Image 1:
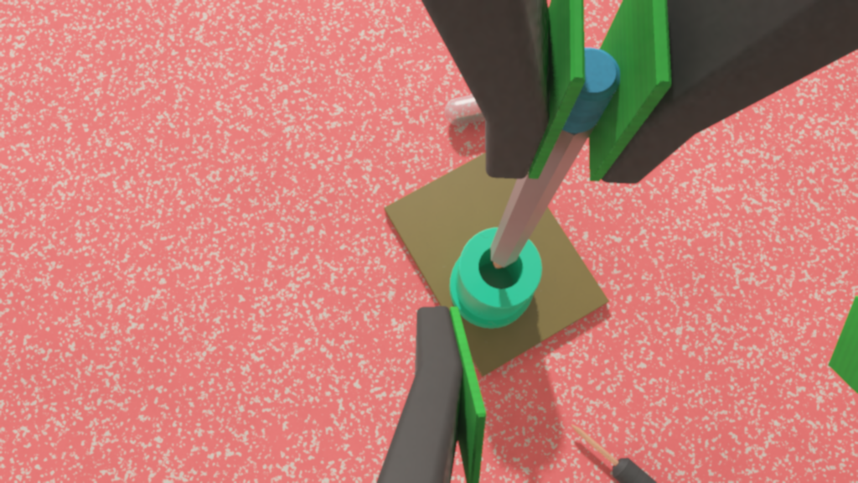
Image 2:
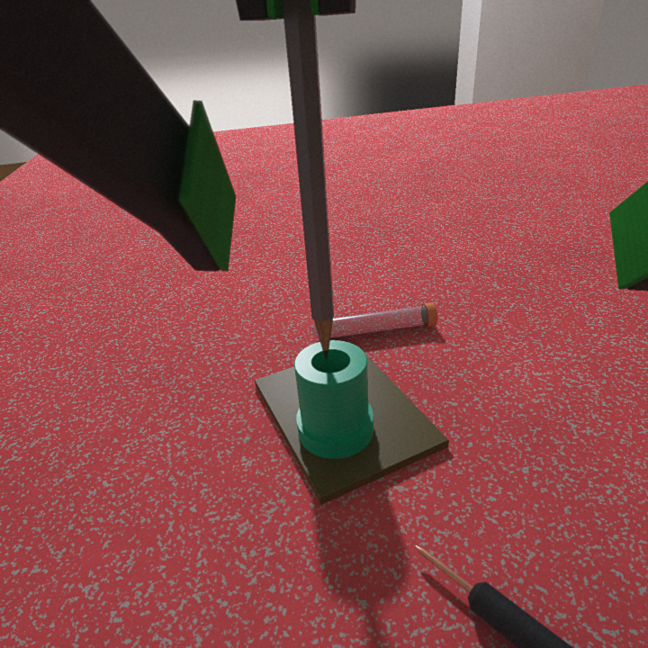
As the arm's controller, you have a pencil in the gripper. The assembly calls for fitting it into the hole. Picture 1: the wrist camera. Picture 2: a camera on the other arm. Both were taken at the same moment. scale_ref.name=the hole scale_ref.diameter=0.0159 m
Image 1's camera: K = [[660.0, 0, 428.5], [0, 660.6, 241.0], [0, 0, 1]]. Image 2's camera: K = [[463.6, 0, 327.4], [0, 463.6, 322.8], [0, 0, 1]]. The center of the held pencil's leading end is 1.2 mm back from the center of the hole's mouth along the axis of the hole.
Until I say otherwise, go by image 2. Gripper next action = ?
It's lined up and straight, so push it straight in.

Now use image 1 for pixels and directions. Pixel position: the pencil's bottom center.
(496, 267)

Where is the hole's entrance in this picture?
(500, 267)

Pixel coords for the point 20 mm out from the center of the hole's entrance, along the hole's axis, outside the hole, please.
(507, 253)

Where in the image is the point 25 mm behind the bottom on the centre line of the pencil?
(505, 249)

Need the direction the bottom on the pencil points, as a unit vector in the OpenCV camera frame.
[-0.01, 0.26, 0.97]

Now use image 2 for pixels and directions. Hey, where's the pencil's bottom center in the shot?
(326, 358)

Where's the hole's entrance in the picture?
(330, 360)

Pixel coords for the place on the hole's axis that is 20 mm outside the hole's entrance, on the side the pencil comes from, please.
(327, 318)

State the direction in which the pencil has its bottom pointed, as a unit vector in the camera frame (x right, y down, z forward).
[0.06, 0.84, 0.53]

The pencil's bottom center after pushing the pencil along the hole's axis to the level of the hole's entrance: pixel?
(326, 361)

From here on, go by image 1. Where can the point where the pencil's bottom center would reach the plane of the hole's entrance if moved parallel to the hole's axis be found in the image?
(496, 268)
